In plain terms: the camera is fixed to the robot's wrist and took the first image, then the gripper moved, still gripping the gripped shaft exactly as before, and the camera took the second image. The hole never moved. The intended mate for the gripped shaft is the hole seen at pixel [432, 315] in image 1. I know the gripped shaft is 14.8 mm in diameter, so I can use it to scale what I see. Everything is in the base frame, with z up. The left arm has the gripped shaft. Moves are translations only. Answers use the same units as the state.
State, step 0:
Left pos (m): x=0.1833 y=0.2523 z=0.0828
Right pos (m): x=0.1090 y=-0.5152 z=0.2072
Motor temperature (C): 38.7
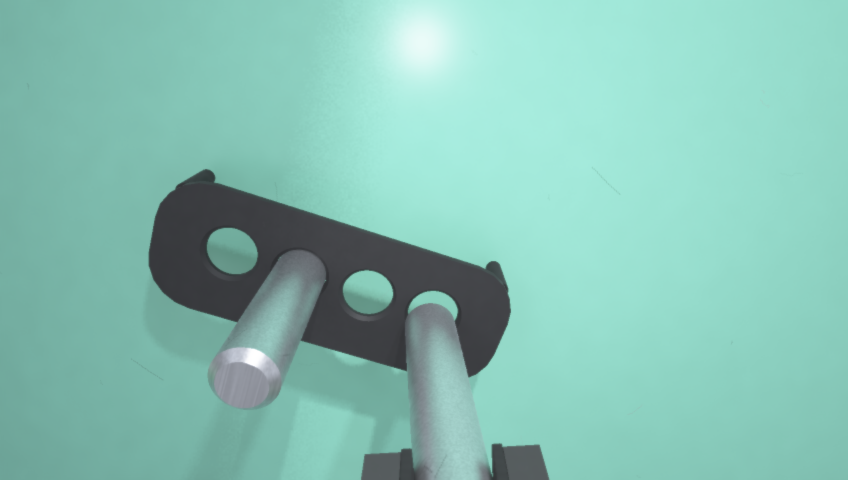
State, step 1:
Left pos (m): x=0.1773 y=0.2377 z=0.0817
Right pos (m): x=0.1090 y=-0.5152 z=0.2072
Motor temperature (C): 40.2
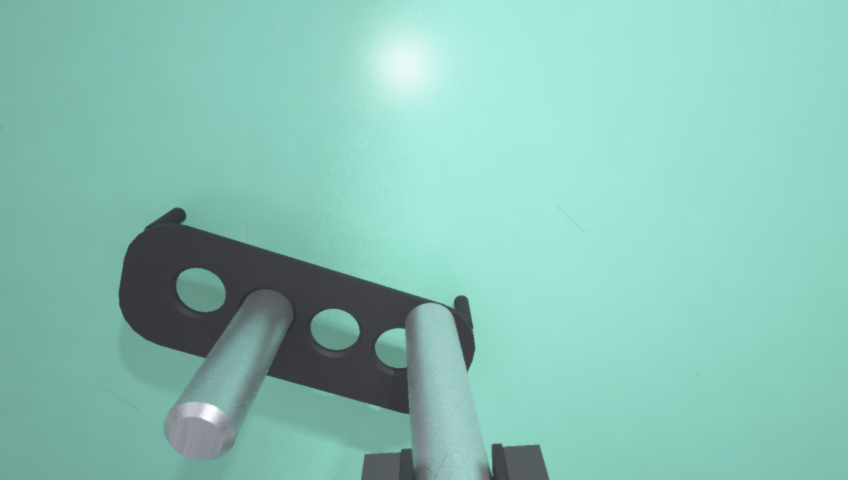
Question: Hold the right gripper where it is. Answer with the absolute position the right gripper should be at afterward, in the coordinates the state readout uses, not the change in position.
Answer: x=0.1090 y=-0.5152 z=0.2072
